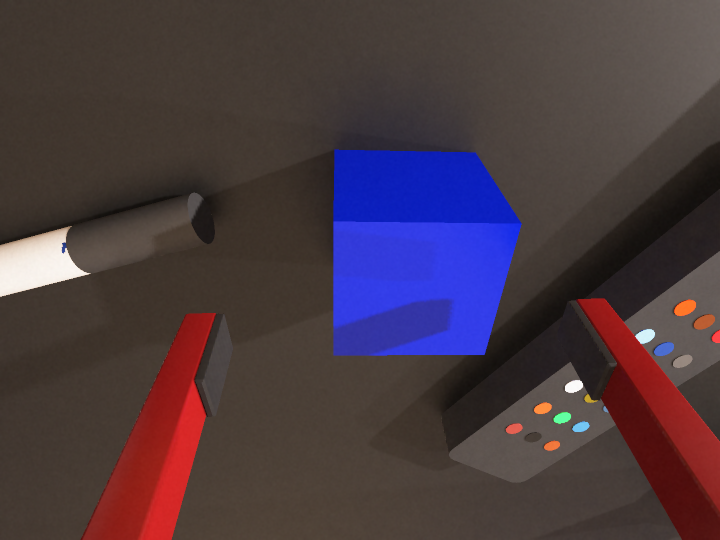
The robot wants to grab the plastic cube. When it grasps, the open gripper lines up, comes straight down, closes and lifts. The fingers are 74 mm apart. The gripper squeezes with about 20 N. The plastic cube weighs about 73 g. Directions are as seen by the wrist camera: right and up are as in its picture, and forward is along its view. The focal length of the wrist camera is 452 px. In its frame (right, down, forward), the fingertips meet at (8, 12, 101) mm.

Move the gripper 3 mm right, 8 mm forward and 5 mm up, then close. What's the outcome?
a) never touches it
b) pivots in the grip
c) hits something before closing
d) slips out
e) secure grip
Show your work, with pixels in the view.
Open fingertips: (252, 304) and (560, 292)
Their height above the table: 49 mm
Way in: clear.
Between the pads: nothing. They close 6 mm short of it.
Answer: a

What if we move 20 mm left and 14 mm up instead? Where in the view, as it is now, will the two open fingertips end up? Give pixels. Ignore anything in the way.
(139, 267) and (473, 256)

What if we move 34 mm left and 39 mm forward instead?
(156, 313) and (396, 304)

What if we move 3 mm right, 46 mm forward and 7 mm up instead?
(281, 291) and (508, 282)

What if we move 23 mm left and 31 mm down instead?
(122, 472) and (456, 457)

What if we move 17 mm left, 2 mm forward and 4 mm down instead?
(153, 348) and (481, 335)

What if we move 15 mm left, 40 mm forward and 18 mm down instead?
(217, 371) and (455, 361)

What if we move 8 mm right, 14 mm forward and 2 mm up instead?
(276, 315) and (567, 304)
